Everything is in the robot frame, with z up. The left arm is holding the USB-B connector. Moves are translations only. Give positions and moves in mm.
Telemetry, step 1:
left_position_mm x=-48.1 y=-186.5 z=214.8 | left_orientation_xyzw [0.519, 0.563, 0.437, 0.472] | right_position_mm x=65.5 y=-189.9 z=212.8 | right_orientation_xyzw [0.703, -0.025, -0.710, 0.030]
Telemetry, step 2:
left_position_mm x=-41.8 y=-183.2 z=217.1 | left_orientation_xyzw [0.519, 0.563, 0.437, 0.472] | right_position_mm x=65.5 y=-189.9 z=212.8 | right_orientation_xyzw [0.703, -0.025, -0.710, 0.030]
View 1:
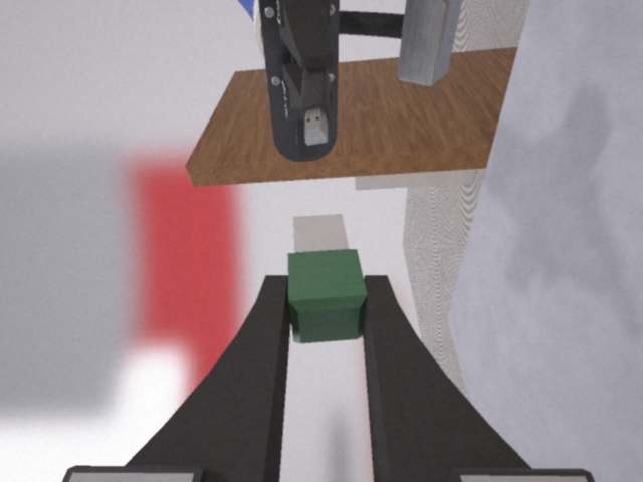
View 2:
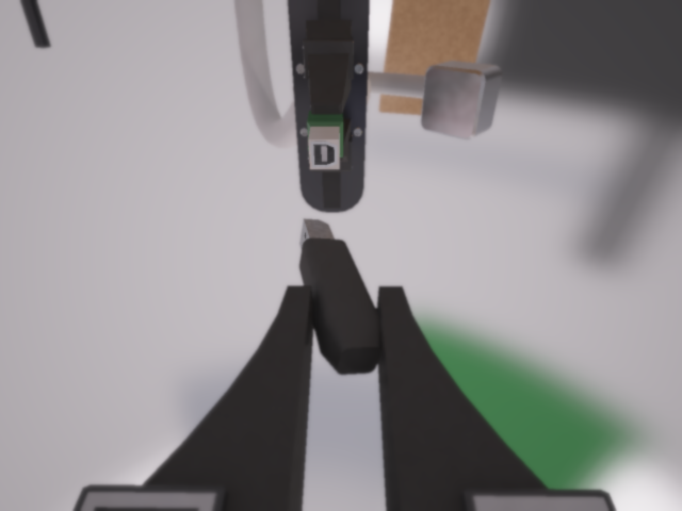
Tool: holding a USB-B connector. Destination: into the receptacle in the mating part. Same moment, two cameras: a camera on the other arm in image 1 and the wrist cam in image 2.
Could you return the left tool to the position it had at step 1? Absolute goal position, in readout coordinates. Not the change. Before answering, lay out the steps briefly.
Now at x=-41.8 y=-183.2 z=217.1
Move by x=-6.3 y=-3.3 z=-2.3
x: -41.8 - 6.3 = -48.1
y: -183.2 - 3.3 = -186.5
z: 217.1 - 2.3 = 214.8
=> x=-48.1 y=-186.5 z=214.8

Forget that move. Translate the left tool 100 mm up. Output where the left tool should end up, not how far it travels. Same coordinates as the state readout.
x=-41.8 y=-183.2 z=317.1
